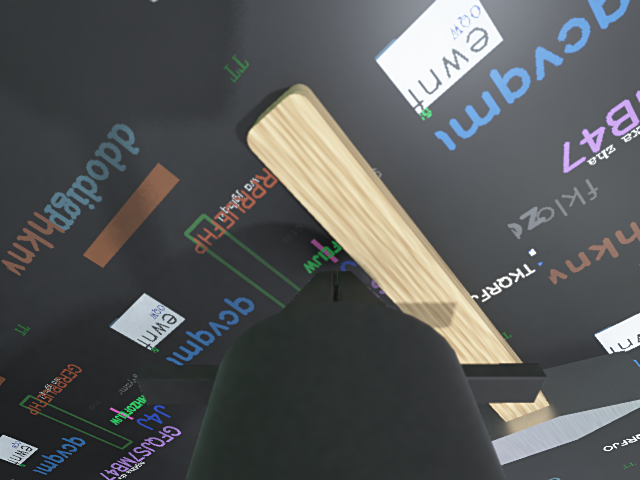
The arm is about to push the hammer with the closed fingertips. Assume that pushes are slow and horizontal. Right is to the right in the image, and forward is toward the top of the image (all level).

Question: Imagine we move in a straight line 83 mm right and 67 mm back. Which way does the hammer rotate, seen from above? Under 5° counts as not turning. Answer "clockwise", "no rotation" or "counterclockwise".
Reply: clockwise

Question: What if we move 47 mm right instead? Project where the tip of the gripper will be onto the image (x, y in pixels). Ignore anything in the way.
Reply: (438, 280)
